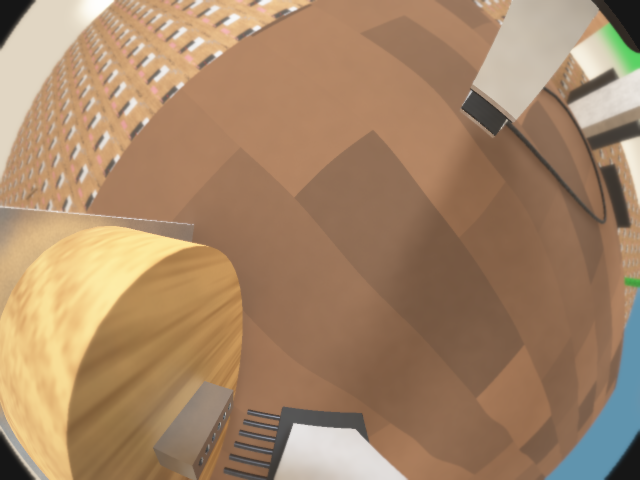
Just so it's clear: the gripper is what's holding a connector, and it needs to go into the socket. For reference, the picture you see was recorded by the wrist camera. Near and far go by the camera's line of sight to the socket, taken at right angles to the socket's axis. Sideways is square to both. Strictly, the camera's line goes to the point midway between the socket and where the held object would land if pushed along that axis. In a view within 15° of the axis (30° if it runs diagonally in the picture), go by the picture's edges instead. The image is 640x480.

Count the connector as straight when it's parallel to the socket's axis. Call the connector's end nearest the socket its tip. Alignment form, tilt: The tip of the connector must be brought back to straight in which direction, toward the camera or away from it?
The tip must be brought back 2° toward the camera.
